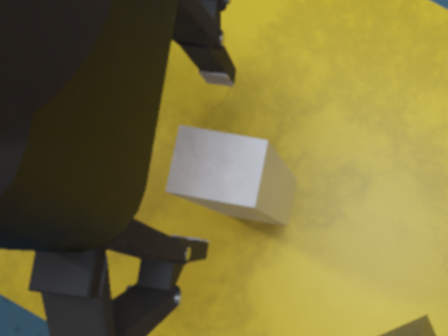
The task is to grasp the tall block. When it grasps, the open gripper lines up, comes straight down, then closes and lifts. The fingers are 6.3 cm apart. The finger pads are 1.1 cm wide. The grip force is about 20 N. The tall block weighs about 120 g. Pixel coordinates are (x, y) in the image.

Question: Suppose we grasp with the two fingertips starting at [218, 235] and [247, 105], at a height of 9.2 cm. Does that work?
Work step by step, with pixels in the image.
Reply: Way in: clear.
The fingers overlap it by 3.0 cm from their tips.
Width at the pads: 2.9 cm
Once gripped, the pads press on it head-on.
Weight: about 120 g
Center of mass: [243, 184], 0.1 cm horizontally from the middle of where it's gripped
The pads can hold that.
Answer: Yes.
